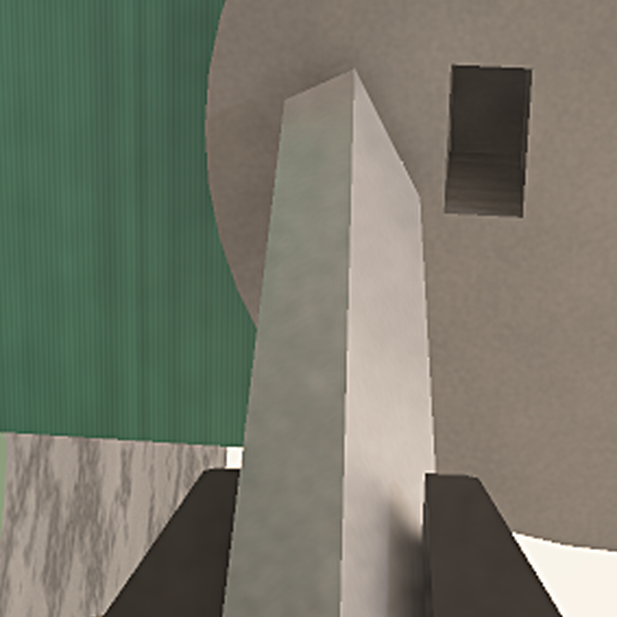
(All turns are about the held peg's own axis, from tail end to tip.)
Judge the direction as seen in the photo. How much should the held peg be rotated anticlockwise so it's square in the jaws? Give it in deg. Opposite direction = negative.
-27
